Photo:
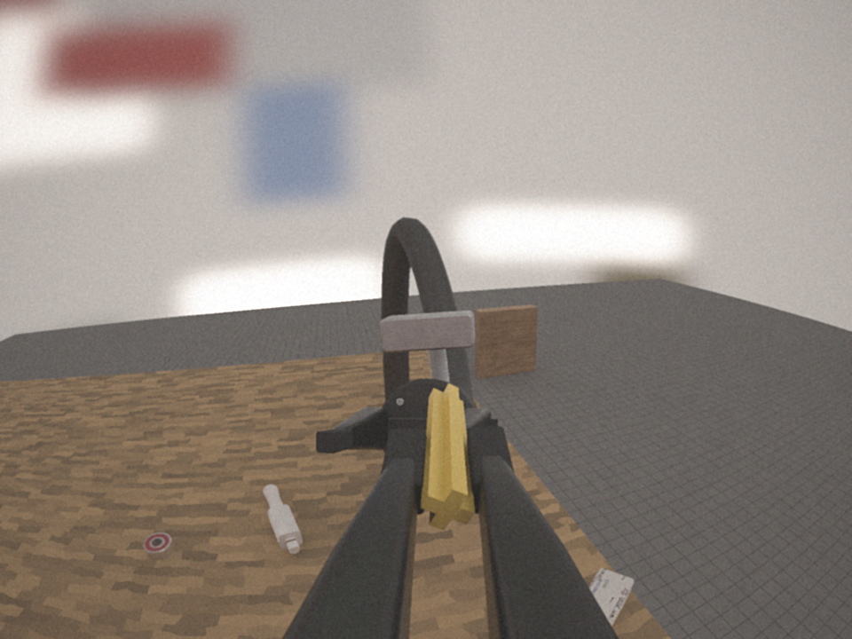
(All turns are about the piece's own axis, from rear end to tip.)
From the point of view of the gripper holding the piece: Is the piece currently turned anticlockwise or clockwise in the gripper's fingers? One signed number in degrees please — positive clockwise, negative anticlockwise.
+27
